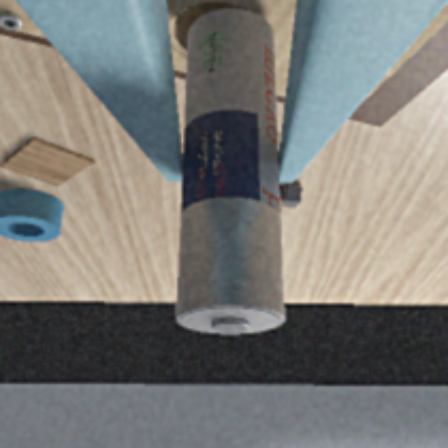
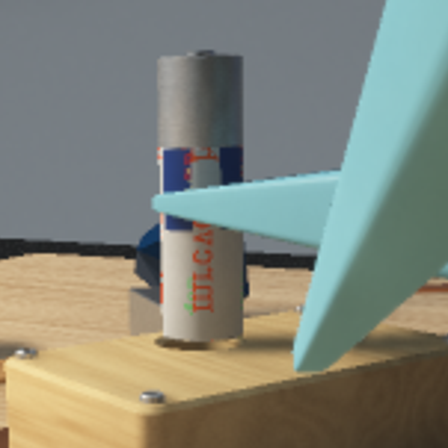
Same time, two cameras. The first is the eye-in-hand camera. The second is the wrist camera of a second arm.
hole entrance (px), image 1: (216, 36)
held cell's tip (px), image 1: (231, 36)
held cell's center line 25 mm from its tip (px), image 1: (230, 124)
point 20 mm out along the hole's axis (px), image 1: (215, 103)
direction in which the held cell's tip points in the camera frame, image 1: [0.00, -0.89, 0.45]
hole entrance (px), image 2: (200, 340)
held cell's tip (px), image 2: (203, 334)
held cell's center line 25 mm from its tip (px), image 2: (202, 239)
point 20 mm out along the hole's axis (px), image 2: (199, 266)
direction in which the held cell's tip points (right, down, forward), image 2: [0.03, 0.97, 0.23]
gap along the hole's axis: 2.7 mm
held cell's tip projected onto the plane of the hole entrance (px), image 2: (203, 344)
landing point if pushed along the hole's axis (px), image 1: (231, 28)
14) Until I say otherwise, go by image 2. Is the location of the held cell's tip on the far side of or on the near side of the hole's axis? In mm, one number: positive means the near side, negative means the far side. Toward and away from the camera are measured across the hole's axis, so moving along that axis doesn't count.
+4.7
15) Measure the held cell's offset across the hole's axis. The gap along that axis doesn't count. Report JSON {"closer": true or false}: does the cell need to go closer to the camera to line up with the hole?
{"closer": false}
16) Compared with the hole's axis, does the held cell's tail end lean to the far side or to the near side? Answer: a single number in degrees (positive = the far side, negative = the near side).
0.0
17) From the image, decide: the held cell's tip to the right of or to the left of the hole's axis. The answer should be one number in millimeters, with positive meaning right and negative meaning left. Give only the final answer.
+0.8
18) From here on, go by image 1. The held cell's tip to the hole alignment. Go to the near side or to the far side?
far side
